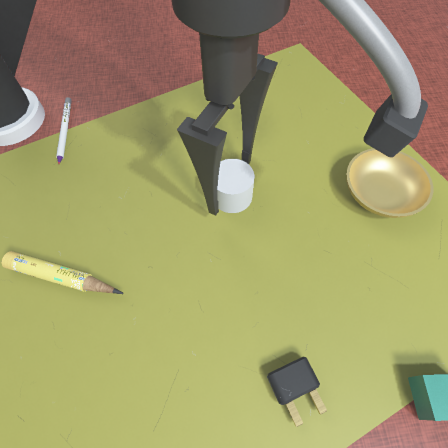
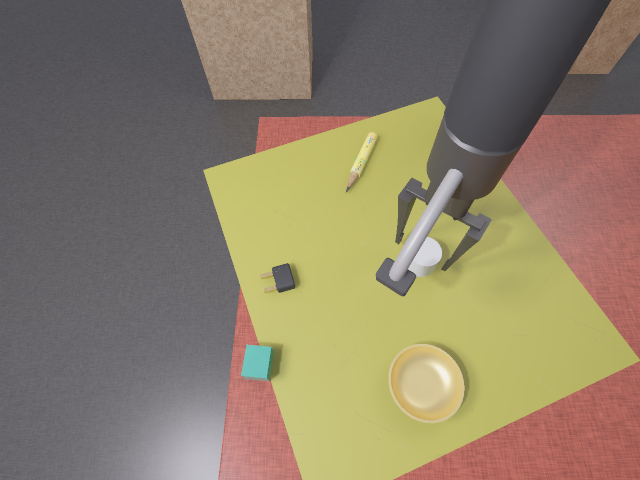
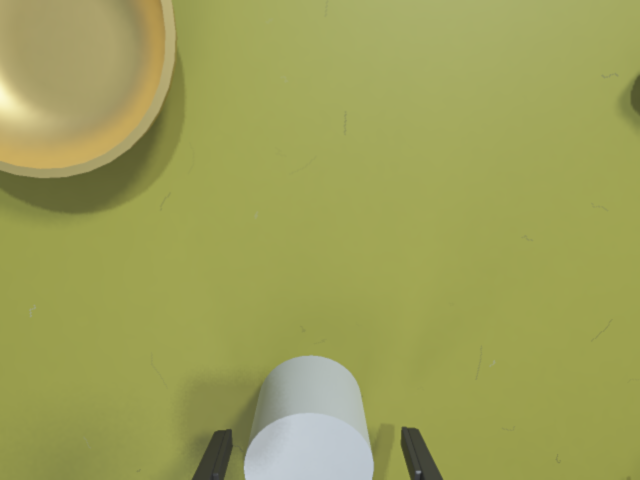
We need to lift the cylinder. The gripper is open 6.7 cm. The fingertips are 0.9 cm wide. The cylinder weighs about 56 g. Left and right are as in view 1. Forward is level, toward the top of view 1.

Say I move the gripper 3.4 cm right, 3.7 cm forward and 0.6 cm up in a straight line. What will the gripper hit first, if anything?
The cylinder
